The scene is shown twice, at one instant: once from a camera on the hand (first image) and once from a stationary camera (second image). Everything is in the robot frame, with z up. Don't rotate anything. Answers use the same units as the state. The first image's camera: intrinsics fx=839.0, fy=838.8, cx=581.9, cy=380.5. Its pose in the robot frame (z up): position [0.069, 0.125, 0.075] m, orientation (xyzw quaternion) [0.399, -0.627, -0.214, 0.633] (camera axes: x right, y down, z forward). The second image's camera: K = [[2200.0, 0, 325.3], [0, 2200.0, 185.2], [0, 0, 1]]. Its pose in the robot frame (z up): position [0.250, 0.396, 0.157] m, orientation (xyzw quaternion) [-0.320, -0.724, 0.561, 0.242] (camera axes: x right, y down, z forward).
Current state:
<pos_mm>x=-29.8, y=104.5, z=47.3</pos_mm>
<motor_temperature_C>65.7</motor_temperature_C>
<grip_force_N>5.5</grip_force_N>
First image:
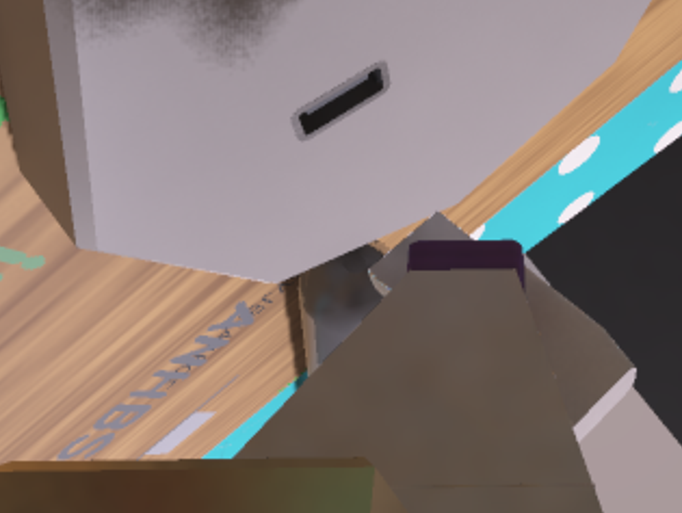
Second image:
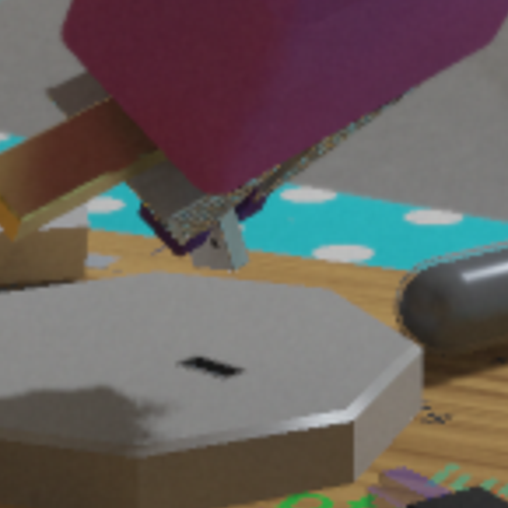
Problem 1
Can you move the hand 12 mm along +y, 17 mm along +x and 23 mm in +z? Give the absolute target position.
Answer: x=-12.8, y=116.5, z=70.3
